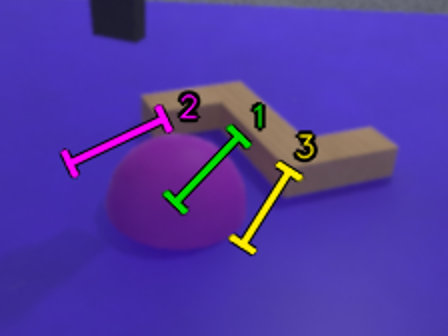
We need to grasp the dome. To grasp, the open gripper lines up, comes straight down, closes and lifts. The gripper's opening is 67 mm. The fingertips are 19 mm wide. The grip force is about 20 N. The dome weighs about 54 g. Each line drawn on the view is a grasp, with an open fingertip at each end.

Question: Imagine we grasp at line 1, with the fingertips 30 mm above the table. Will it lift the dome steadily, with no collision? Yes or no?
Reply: No
